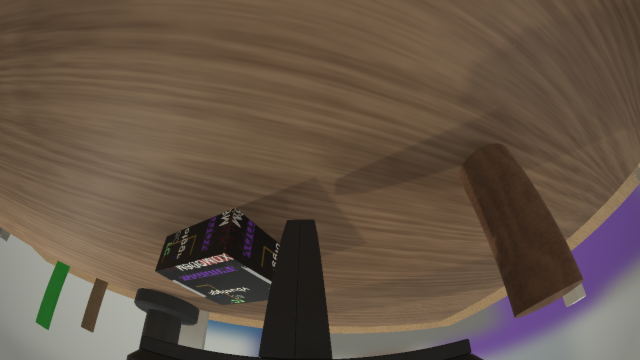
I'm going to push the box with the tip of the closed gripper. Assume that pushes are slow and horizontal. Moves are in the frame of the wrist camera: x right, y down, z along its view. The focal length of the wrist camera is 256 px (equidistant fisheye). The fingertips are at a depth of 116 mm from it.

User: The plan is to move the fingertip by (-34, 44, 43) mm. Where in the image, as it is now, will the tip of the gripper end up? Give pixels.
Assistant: (256, 276)

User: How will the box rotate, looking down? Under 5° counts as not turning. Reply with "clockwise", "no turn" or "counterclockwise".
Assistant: clockwise

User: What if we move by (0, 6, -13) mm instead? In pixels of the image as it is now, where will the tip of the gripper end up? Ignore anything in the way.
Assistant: (299, 243)
